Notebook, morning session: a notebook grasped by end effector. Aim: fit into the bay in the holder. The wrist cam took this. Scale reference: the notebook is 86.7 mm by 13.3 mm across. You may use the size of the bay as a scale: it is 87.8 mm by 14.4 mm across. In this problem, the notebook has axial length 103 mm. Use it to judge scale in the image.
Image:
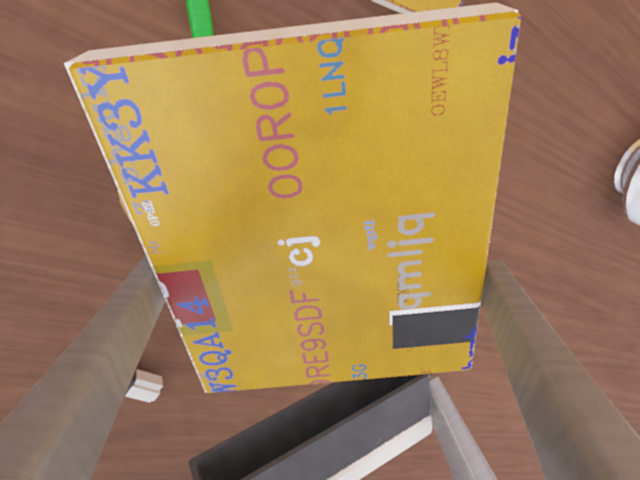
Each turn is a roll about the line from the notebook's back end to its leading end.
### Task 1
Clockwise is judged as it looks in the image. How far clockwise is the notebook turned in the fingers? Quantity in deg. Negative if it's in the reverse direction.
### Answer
-2
